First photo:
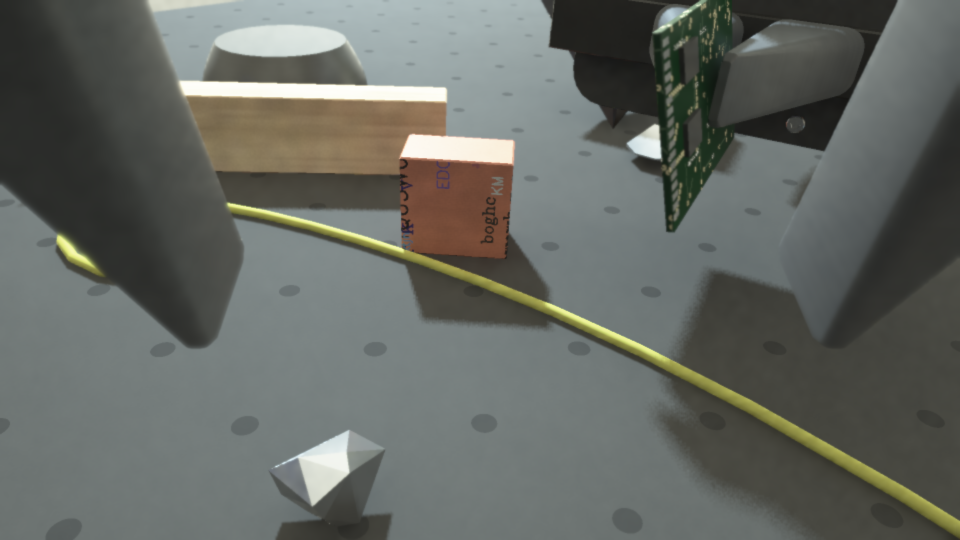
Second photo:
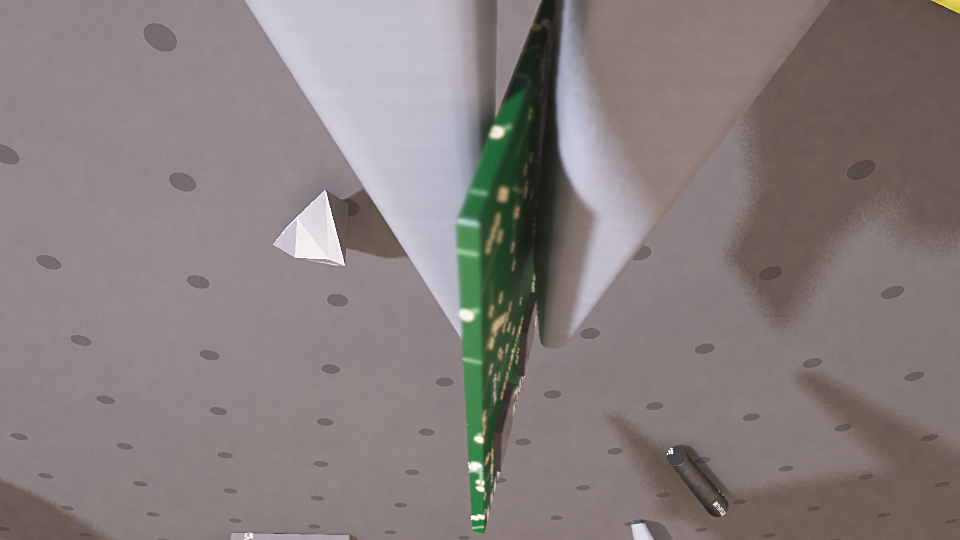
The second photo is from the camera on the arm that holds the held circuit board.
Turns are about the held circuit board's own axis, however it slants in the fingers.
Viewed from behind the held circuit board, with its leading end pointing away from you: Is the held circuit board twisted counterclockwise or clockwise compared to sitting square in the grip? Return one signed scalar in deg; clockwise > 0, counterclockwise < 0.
14

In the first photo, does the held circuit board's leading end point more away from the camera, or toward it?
Toward

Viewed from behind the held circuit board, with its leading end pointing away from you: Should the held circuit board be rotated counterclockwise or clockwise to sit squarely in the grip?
Counterclockwise

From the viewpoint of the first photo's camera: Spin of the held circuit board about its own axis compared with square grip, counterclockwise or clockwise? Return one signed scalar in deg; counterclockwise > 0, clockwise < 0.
14

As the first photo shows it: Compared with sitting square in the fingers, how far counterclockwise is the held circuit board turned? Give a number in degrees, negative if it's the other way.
14
